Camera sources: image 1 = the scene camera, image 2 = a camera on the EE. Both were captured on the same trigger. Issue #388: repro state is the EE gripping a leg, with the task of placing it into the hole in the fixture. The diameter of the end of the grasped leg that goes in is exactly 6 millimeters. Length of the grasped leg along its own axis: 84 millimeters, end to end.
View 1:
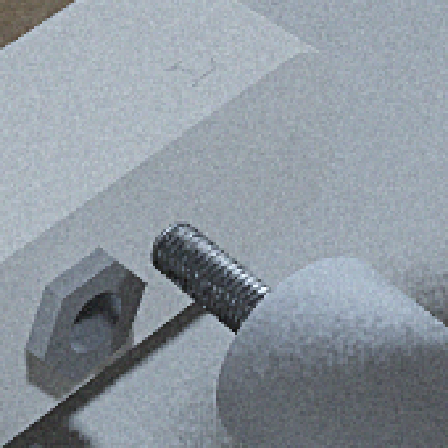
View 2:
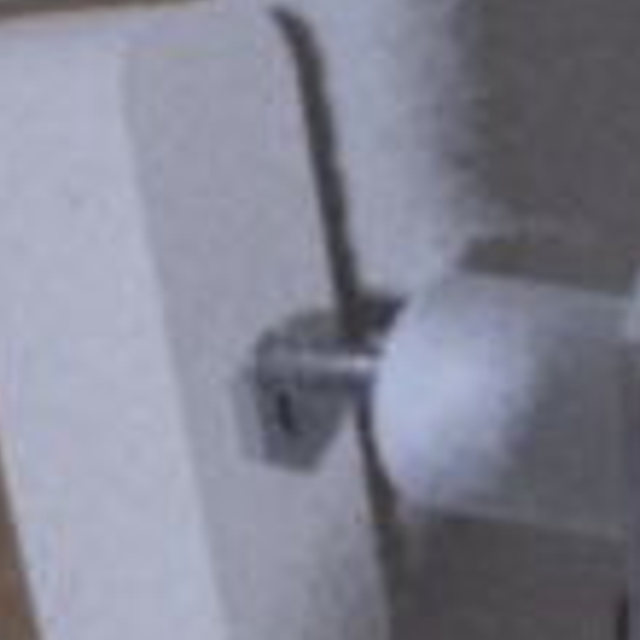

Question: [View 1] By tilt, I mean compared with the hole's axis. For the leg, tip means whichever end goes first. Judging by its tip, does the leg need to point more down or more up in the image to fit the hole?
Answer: down
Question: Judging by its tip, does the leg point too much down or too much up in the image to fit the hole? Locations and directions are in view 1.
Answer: up
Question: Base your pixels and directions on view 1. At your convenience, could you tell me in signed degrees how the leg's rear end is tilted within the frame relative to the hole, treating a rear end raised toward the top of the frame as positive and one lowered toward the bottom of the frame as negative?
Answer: -3.5°
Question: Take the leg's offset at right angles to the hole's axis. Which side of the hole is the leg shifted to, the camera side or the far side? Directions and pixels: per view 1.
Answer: The camera side, 4.6 mm.
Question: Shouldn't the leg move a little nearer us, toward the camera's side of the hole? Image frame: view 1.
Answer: No
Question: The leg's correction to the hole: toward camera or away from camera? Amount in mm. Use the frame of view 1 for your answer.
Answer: Away from camera, 4.6 mm.
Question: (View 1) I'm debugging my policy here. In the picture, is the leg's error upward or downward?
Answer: Upward
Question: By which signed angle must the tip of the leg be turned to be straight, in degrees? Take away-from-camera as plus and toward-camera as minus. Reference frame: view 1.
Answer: -6.0°
